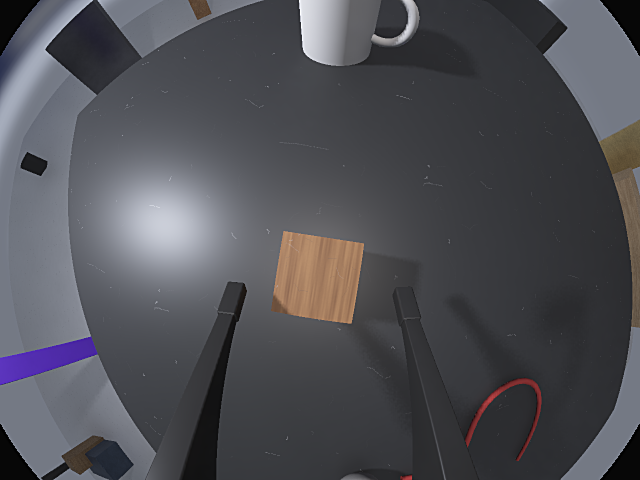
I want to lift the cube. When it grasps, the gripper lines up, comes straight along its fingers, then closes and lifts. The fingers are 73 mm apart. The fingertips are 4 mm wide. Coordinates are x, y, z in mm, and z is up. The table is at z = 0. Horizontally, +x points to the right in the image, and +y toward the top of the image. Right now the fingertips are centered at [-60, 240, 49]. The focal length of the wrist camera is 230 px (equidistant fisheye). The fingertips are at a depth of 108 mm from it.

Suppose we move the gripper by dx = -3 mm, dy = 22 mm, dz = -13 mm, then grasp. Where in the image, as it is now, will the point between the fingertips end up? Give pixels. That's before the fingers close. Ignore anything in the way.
[314, 247]

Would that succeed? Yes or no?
Yes

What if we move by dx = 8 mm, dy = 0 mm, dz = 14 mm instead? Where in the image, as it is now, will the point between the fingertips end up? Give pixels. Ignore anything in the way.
[339, 294]

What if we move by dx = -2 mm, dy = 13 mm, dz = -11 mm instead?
[316, 263]

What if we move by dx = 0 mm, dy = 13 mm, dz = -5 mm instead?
[319, 264]

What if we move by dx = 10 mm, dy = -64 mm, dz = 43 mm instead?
[345, 458]

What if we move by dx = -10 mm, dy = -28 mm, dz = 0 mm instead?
[298, 345]

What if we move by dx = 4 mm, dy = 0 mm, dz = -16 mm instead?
[327, 287]
